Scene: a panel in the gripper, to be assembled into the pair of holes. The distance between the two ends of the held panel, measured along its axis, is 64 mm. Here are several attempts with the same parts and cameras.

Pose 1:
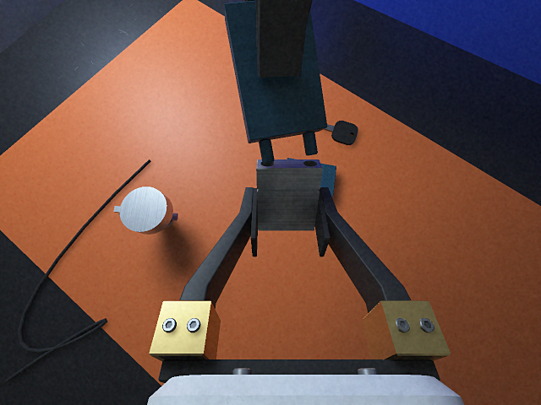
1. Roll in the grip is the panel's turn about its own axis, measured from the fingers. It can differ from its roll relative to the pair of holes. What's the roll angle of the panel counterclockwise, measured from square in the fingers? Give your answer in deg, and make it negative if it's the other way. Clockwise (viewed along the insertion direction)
2

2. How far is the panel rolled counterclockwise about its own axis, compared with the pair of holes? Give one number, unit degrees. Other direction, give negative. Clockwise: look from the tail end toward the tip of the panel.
11

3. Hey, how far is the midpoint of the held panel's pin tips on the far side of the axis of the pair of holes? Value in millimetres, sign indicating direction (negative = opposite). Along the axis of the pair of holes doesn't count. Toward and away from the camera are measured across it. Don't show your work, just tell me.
-3.8

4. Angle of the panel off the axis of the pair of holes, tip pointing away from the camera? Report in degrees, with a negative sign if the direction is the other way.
-26
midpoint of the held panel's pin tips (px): (290,158)
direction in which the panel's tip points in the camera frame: [0.18, 0.98, 0.13]

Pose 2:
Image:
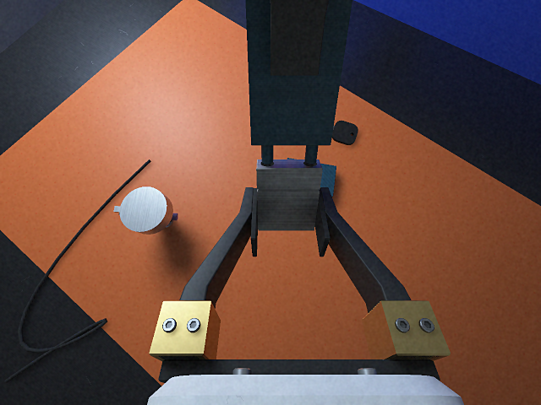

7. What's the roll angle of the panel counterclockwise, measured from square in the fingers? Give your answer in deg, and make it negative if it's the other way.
0

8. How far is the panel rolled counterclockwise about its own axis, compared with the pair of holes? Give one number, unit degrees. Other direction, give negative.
0

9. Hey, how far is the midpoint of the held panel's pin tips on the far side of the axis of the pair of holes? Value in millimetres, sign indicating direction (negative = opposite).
0.0

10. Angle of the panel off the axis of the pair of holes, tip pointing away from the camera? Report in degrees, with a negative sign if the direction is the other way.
0
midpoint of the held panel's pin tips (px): (288,162)
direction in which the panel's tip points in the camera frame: [0.00, 0.83, 0.56]

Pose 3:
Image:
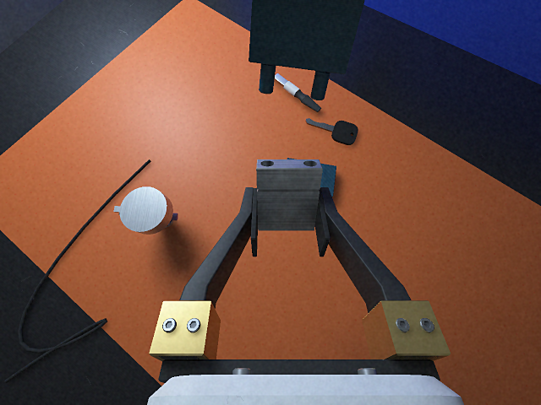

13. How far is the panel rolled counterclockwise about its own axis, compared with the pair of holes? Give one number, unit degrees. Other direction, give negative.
-1

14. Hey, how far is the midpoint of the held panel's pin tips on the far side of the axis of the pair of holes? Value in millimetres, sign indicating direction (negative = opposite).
-3.7

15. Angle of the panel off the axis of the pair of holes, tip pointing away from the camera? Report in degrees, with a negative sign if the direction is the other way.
0
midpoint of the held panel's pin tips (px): (291,95)
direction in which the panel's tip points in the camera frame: [-0.11, 0.81, 0.57]

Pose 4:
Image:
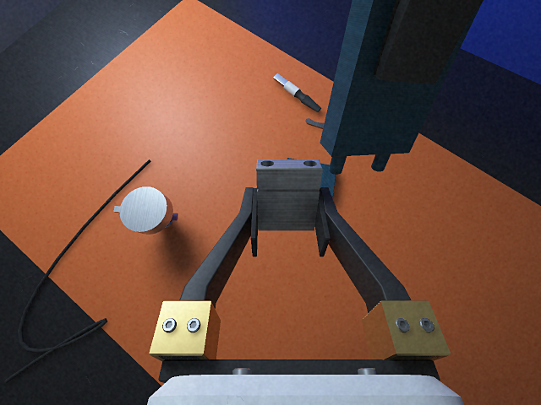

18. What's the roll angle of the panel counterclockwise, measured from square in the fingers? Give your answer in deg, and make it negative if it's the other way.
13

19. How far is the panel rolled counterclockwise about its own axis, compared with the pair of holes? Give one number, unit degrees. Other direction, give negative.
13

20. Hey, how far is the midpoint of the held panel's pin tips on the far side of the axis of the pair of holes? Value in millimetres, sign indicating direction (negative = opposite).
-5.1

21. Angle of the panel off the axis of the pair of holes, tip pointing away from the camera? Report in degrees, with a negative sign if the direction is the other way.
4
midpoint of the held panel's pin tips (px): (356,170)
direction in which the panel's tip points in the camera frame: [-0.08, 0.78, 0.63]

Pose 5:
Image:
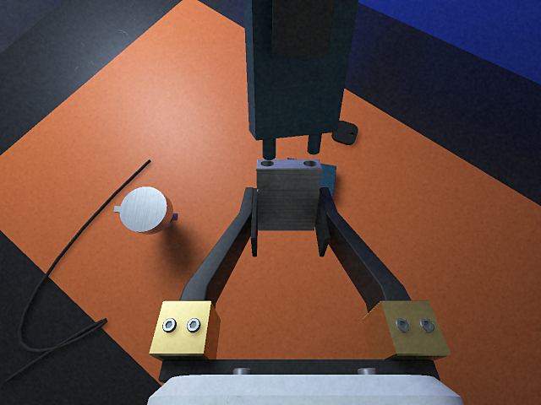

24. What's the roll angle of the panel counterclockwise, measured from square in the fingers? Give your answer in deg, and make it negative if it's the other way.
16

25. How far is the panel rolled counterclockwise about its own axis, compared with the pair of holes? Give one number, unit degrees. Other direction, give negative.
16

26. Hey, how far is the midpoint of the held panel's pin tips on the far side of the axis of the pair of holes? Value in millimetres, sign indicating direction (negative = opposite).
-7.4

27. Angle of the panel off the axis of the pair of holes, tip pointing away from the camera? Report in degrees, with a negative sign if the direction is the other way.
0
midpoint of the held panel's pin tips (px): (291,155)
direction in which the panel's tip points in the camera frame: [0.00, 0.83, 0.56]

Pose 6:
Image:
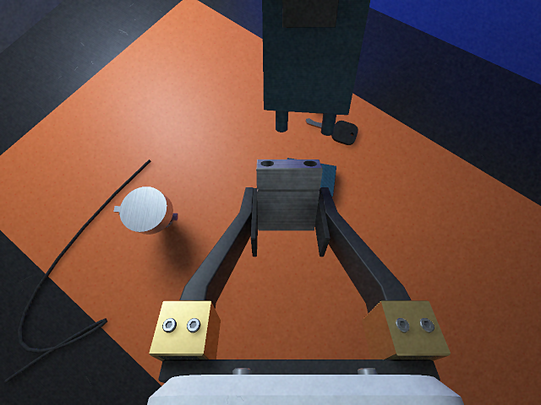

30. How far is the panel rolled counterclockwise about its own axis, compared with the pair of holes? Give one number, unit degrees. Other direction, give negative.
-12

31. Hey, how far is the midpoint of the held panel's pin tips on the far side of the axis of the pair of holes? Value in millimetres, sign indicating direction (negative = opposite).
2.8

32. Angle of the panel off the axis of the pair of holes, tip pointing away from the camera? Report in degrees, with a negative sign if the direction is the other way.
3
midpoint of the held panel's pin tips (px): (303,132)
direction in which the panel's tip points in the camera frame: [0.00, 0.80, 0.60]

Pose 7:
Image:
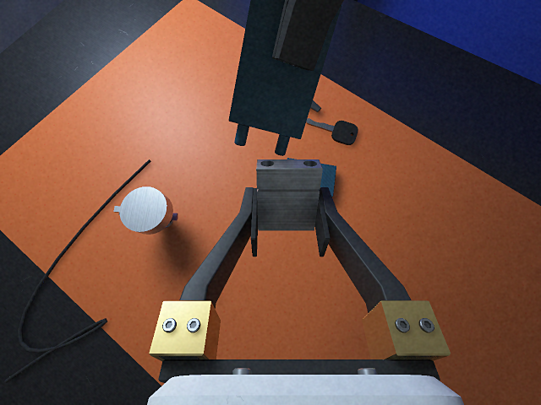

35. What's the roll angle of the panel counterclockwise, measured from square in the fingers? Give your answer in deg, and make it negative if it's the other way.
-23

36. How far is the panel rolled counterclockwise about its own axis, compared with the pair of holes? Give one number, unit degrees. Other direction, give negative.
1

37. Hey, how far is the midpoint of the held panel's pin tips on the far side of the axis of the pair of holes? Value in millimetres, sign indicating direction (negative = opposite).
8.3

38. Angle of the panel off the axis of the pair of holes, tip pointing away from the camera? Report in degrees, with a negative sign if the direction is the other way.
-11
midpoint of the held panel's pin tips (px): (259,149)
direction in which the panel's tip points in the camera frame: [-0.25, 0.89, 0.39]

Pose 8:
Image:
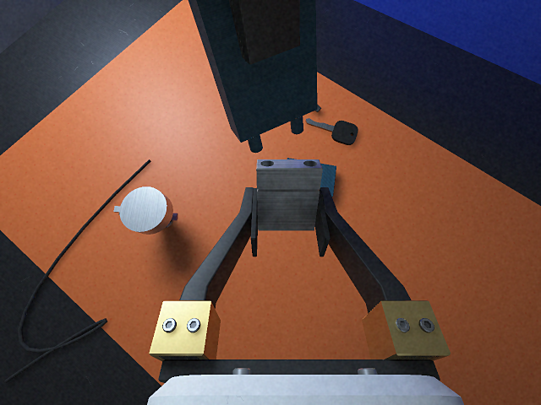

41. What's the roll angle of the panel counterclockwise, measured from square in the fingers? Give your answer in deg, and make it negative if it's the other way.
0

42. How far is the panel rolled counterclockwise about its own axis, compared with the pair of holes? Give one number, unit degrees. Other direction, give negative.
24

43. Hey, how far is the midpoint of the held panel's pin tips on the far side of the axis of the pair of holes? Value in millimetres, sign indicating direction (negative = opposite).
-2.4

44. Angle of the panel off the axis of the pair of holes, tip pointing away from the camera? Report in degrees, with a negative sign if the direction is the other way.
17
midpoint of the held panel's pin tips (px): (277,140)
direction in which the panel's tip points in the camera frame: [0.17, 0.62, 0.76]
